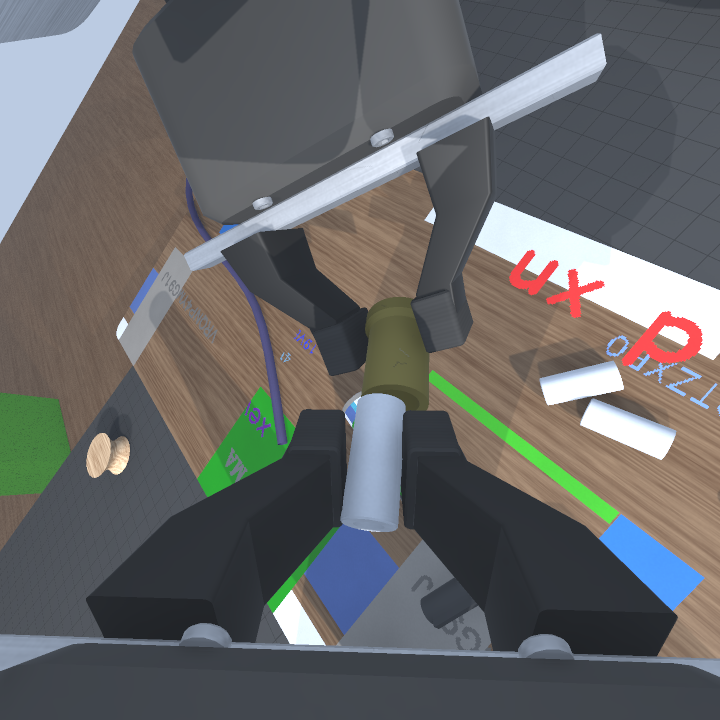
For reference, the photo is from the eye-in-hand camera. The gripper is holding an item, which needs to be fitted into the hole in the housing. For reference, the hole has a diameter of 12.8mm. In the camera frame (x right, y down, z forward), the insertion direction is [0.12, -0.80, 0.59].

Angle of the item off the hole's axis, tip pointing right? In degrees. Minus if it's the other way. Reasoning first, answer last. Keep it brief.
Tip at (381, 405)
20 mm back along its center line: (372, 486)
If it were straight, that would be at (373, 485)
The difference has a component of 0.9 px left
At about 4.57 px/mm, that's 0.9 / 4.57 = 0.2 mm
Its back end leans asin(0.2 / 20) = 1° that way, so its tip points right
Final answer: +1

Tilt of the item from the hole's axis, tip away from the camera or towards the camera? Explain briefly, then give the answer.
Tip at (381, 405)
20 mm back along its center line: (372, 486)
If it were straight, that would be at (373, 485)
The difference has a component of 1.1 px away from the camera
At about 1.51 px/mm, that's 1.1 / 1.51 = 0.7 mm
Its back end leans asin(0.7 / 20) = 2° that way, so its tip points towards the camera
Final answer: Towards

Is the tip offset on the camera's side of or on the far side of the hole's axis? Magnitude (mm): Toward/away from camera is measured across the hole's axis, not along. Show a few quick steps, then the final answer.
Tip at (381, 405), hole at (394, 403)
Gap along the axis ≈ 2.5 mm
Pushed straight in, it lands at (382, 397)
Its miss has a component of 5.0 px towards the camera
Scale that way ≈ 2.01 px/mm
Offset = 5.0 / 2.01 = 2.5 mm
Final answer: Camera's side, 2.5 mm
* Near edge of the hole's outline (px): (395, 389)
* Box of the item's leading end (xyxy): [357, 393, 405, 416]
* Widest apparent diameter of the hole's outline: 50 px
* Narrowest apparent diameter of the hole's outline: 25 px
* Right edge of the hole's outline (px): (419, 405)
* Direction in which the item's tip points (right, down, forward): [0.12, -0.82, 0.56]
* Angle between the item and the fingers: 31°
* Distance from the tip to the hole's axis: 4.1 mm
